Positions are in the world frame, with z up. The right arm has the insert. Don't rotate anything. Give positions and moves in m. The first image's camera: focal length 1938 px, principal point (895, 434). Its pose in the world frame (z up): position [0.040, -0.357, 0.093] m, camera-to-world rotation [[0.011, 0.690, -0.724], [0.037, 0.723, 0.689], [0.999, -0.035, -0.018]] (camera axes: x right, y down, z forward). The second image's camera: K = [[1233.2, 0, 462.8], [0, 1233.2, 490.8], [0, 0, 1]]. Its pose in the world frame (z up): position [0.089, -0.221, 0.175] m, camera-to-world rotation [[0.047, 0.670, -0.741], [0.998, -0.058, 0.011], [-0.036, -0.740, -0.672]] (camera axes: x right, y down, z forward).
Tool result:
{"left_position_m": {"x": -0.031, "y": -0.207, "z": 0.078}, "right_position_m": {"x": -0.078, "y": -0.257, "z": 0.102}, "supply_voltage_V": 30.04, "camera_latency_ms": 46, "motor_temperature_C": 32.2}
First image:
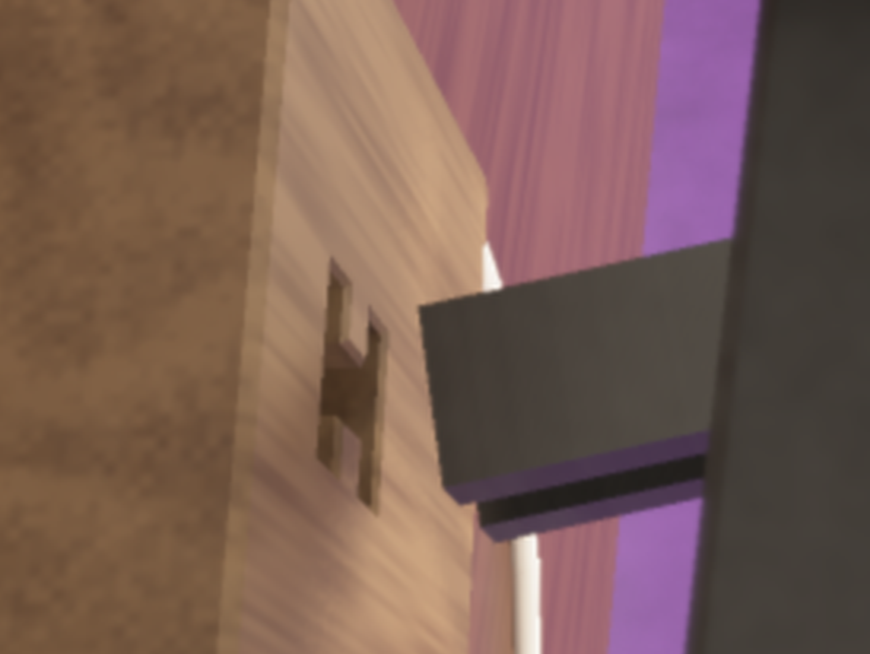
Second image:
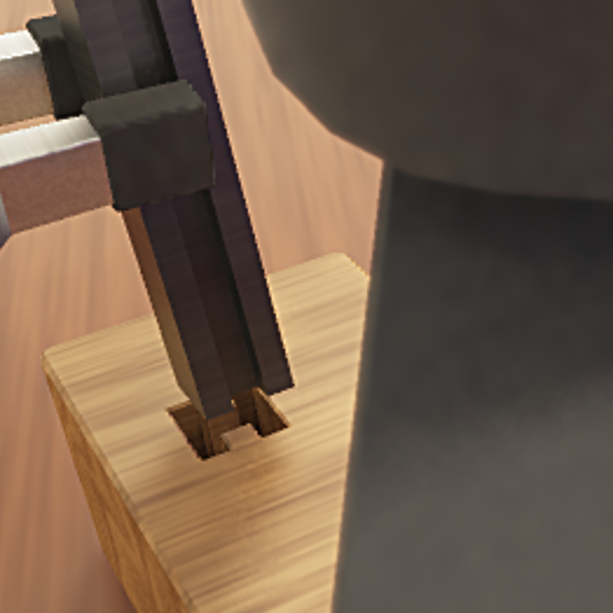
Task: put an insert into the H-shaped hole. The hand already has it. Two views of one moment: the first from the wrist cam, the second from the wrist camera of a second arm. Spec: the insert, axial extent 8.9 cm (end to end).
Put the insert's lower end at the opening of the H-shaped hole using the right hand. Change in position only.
{"x": -0.002, "y": -0.003, "z": -0.008}
